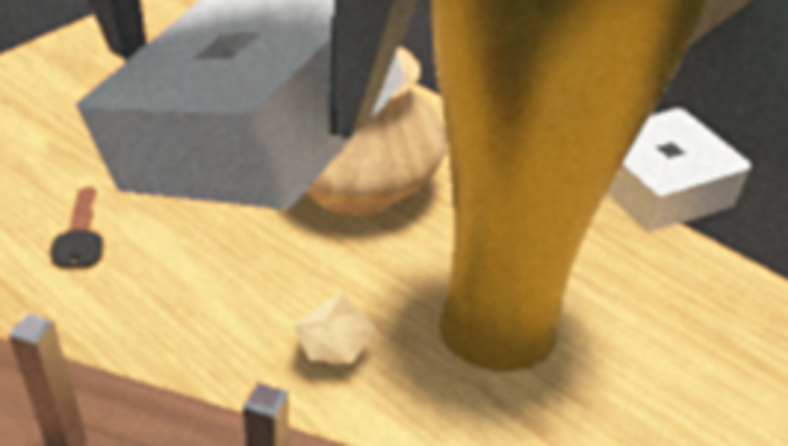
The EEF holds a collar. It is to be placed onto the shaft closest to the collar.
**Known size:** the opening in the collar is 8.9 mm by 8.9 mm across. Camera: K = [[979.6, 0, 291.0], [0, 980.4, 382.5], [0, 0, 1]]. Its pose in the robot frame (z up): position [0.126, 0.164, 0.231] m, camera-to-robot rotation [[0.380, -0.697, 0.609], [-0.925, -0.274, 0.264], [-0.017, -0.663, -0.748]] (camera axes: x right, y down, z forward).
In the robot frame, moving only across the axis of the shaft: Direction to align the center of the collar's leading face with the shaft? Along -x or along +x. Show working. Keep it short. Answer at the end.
Move right ≈ -1.6 mm, along [0.43, -0.90, 0.00]
Move farther from the camera ≈ -2.2 mm, along [0.90, 0.43, 0.00]
x: -1.6 × 0.43 + -2.2 × 0.9 = -2.7 mm
=> -x
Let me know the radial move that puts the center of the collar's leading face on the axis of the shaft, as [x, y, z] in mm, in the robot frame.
[-2.7, 0.5, 0.0]
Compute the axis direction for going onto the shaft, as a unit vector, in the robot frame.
[0.00, 0.00, -1.00]
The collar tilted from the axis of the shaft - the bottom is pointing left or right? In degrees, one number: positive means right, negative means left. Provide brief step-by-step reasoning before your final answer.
Bottom at (259, 136)
10 mm back along its center line: (241, 85)
If it were straight, that would be at (257, 86)
The difference has a component of 16.0 px left
At about 5.81 px/mm, that's 16.0 / 5.81 = 2.8 mm
Its top leans asin(2.8 / 10) = 16° that way, so its bottom points right
=> 16
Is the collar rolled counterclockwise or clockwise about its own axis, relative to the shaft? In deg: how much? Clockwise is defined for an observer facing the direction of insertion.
Clockwise, 11 degrees
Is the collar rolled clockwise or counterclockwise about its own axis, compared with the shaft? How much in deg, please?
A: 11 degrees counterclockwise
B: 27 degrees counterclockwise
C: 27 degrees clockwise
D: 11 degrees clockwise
D
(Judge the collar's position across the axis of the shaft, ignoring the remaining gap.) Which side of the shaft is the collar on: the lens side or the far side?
the far side
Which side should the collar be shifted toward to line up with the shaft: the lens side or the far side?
the lens side
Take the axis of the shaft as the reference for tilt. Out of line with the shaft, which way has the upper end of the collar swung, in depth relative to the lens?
Away from the lens
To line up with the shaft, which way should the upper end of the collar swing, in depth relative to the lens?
Toward the lens
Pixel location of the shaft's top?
(265, 395)
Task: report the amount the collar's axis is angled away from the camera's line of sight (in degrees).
64 degrees
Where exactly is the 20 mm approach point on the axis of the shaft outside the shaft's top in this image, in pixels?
(261, 334)
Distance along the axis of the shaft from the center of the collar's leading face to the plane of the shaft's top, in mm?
68.4 mm
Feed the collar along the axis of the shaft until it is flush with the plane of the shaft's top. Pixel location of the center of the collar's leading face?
(271, 387)
